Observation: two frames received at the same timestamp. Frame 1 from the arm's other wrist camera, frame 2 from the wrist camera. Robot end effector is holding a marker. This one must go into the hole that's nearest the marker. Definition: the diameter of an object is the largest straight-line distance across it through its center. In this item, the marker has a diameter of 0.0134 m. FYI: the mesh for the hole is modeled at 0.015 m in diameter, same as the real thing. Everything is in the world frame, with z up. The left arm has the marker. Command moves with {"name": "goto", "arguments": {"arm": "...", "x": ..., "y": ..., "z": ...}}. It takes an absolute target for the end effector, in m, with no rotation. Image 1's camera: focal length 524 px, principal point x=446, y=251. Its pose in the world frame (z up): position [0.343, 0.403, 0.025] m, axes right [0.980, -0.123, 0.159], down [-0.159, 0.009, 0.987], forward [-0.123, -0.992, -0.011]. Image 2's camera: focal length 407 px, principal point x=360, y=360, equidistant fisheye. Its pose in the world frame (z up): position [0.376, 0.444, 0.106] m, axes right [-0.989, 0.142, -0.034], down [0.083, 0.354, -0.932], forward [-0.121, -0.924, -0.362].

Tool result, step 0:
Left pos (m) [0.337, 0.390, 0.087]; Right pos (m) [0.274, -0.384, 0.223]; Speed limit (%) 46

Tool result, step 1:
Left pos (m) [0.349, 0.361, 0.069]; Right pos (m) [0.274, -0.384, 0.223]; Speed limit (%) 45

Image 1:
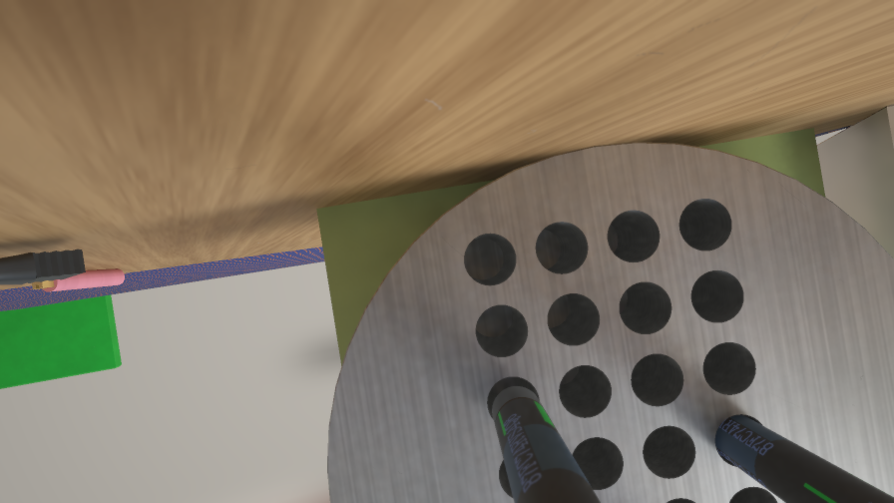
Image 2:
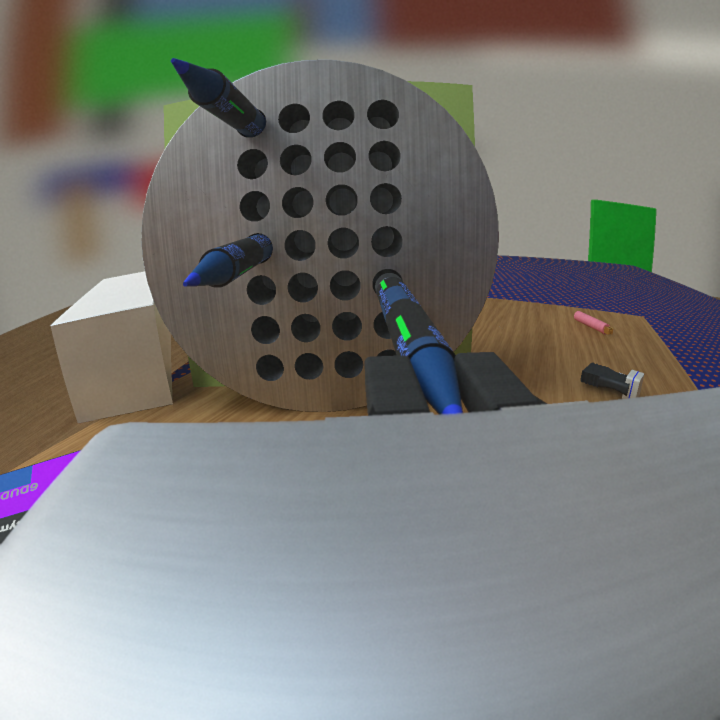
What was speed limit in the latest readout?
45%

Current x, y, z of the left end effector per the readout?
[0.349, 0.361, 0.069]

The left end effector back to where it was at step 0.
{"name": "goto", "arguments": {"arm": "left", "x": 0.337, "y": 0.390, "z": 0.087}}
